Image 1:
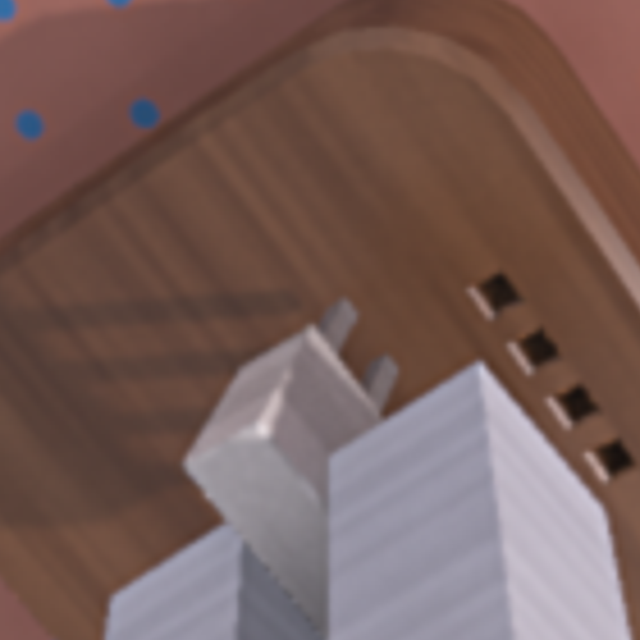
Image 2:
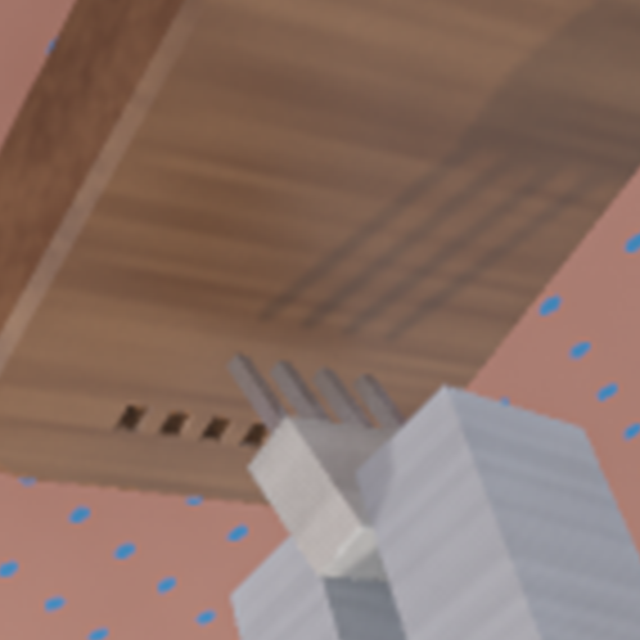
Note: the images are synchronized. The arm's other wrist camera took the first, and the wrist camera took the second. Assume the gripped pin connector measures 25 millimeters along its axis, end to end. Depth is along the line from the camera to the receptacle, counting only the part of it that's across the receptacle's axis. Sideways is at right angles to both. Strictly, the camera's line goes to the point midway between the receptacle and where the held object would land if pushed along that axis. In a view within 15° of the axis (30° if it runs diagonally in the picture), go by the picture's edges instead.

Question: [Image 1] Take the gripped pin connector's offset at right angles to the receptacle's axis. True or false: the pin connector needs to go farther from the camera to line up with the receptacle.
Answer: False
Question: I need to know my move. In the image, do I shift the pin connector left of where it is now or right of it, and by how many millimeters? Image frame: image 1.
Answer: Right of it, 9.6 mm
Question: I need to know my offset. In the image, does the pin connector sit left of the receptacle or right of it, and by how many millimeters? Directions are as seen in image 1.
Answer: Left of it, 9.6 mm
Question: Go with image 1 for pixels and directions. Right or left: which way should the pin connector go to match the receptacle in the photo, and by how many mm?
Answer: Right, 9.6 mm
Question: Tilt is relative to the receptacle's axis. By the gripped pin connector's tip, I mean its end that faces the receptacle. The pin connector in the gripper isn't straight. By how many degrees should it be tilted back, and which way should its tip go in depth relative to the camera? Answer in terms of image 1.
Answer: 2°, tip toward the camera
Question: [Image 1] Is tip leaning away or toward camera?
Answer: away
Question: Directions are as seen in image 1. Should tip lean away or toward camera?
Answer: toward
